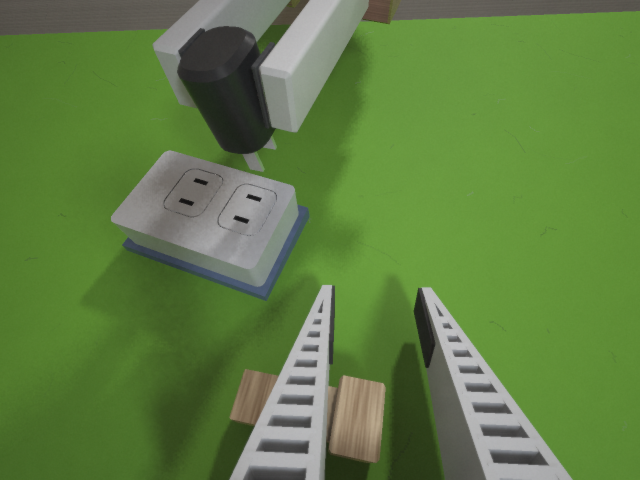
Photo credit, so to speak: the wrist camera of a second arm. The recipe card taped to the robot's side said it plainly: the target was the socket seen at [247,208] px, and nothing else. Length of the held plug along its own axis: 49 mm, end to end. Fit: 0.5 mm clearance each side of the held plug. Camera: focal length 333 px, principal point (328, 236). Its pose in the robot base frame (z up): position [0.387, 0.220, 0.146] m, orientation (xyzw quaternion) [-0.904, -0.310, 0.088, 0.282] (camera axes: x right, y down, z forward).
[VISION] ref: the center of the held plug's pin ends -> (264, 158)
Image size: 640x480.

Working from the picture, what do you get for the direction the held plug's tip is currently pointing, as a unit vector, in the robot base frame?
[0.08, 0.16, -0.98]

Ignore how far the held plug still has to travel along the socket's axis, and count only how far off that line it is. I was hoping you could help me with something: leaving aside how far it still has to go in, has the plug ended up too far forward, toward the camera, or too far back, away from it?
back

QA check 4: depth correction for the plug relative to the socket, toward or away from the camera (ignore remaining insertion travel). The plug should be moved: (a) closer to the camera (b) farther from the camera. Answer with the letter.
a

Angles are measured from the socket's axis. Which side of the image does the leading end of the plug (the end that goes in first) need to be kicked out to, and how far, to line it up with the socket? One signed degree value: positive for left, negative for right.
7°

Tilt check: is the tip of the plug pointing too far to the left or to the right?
right

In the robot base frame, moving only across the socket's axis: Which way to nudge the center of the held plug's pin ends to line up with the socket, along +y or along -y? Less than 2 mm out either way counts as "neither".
-y

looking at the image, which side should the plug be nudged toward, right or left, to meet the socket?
left

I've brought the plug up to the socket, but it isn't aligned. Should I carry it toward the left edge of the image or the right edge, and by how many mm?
The left edge, 13.4 mm

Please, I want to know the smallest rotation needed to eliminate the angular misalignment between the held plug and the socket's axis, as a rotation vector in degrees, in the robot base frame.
[-5, 6, 1]

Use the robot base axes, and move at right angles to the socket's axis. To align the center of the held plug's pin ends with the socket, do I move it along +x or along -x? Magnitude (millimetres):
0.5 mm +x
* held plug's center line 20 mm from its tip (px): (247, 121)
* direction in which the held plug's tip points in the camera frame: [0.15, 0.49, 0.86]
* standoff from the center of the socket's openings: 18.2 mm
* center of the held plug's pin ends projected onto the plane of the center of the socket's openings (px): (270, 185)
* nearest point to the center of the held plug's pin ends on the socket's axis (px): (237, 182)
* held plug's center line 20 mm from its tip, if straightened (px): (254, 121)
